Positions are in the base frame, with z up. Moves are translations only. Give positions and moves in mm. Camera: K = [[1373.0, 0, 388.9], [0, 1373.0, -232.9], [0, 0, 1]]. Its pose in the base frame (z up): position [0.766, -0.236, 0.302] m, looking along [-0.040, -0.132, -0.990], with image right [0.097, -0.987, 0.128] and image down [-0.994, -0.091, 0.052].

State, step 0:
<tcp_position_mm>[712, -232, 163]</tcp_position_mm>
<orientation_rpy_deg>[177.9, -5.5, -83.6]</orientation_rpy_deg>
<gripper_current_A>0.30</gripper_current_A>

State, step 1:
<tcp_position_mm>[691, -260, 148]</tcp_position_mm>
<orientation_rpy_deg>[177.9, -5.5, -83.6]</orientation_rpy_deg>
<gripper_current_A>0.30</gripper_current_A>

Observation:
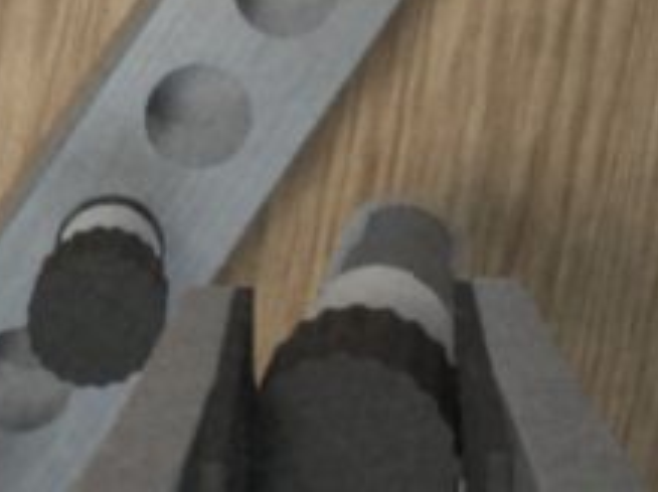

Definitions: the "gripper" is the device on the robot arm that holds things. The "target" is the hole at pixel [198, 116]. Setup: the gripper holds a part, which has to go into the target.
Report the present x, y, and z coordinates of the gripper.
[691, -260, 148]
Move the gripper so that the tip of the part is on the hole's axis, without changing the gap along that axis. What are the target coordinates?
[688, -231, 148]
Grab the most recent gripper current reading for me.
0.30 A
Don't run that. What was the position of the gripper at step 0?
[712, -232, 163]
